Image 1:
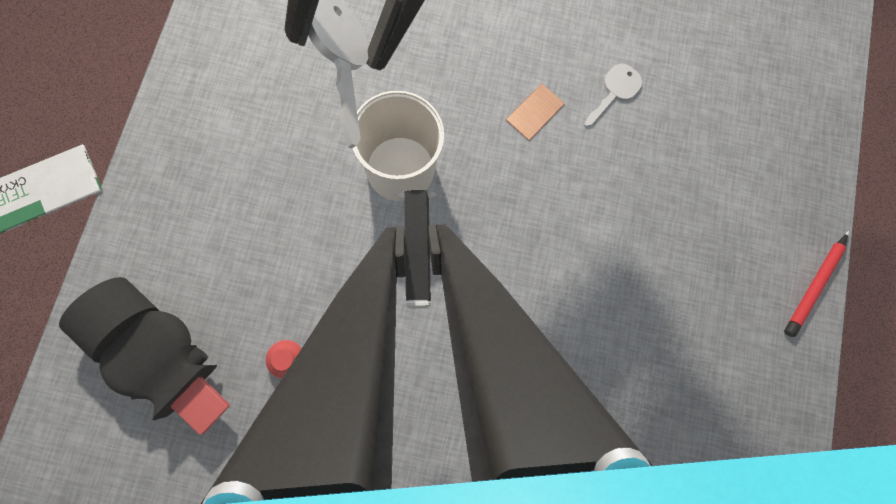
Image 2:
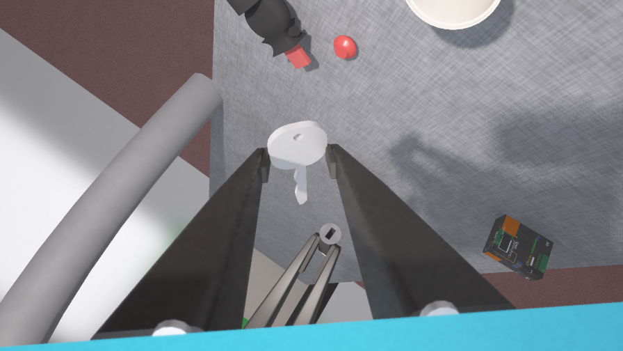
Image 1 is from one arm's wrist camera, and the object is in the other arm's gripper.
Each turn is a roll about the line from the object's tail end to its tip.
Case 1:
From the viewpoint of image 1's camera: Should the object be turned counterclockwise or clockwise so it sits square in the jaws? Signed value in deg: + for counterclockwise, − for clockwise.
13

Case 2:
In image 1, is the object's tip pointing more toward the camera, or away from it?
toward
